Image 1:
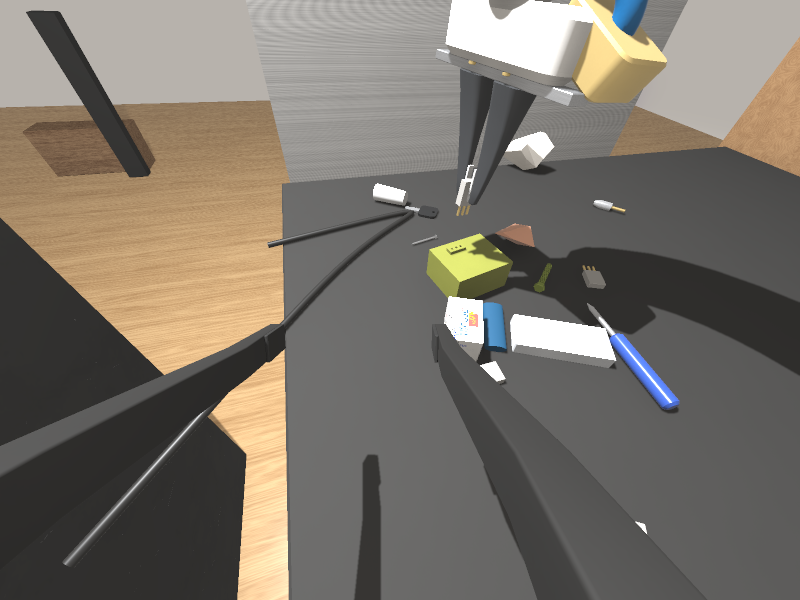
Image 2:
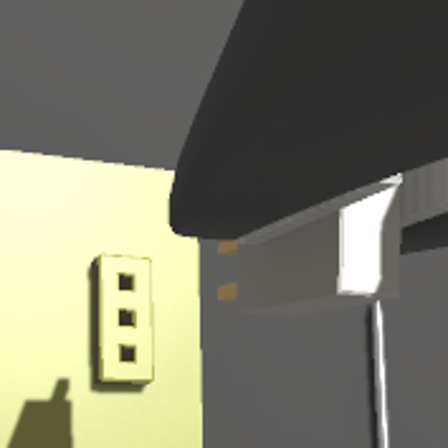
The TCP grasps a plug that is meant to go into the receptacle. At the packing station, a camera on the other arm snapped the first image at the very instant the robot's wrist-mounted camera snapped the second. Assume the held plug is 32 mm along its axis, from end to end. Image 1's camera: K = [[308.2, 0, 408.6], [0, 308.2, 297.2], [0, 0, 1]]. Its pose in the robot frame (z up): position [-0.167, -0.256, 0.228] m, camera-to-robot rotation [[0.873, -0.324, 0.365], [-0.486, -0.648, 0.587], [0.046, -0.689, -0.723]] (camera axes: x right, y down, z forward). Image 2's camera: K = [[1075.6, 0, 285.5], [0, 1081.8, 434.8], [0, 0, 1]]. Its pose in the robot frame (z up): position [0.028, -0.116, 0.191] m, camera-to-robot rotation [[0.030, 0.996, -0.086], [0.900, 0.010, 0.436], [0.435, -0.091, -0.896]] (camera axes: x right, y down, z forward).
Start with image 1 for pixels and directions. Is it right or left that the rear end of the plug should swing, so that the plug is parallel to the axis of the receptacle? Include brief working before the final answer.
Tip at (462, 214)
30 mm back along its center line: (471, 181)
If it were straight, that would be at (468, 182)
The difference has a component of 2.8 px right
At about 1.23 px/mm, that's 2.8 / 1.23 = 2.3 mm
Its rear end leans asin(2.3 / 30) = 4° that way, so its tip points left
So: Left
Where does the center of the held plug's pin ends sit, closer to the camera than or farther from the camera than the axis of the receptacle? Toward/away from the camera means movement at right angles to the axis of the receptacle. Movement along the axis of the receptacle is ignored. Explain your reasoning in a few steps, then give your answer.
Image 1: tip at (462, 214), receptacle at (456, 247)
Image 2: tip at (224, 248), receptacle at (127, 318)
Let g be the gap along the axis, d the offset away from image 1's camera, and s the offset to the right in image 1
s ≈ -0.7 mm
In image 1 it looks 28.7 mm out along the axis: 0.81 g + 0.59 d = 28.7
In image 2 it looks -0.8 mm across the axis (down is positive): 0.97 d + 0.26 s = -0.8
Solving: g = 35.9 mm, d = -0.6 mm
So: Closer
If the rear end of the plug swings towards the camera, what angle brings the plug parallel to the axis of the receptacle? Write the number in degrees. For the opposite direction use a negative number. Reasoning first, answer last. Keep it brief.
Tip at (462, 214)
30 mm back along its center line: (471, 181)
If it were straight, that would be at (468, 182)
The difference has a component of 1.5 px farther from the camera
At about 0.55 px/mm, that's 1.5 / 0.55 = 2.7 mm
Its rear end leans asin(2.7 / 30) = 5° that way, so its tip points closer to the camera
So: 5
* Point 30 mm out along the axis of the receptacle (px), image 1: (461, 220)
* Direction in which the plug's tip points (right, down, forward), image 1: [-0.14, 0.73, 0.67]
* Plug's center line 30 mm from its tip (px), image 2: (363, 202)
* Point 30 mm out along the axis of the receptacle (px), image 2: (205, 269)
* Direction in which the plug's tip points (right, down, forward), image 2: [-0.45, -0.02, 0.89]
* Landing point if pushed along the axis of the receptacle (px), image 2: (126, 311)
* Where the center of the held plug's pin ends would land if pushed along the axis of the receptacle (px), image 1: (455, 247)
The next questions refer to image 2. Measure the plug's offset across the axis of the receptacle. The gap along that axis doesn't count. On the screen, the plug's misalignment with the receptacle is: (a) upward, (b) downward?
(a) upward
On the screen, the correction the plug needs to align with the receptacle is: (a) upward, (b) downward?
(b) downward
